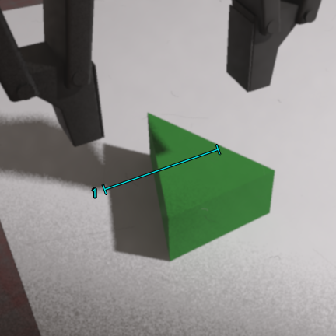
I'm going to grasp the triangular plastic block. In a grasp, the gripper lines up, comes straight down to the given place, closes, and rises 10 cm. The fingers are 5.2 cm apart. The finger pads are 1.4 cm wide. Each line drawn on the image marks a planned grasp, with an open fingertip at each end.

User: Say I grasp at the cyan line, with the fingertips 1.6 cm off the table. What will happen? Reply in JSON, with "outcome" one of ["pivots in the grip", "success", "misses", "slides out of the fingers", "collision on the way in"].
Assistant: {"outcome": "success"}
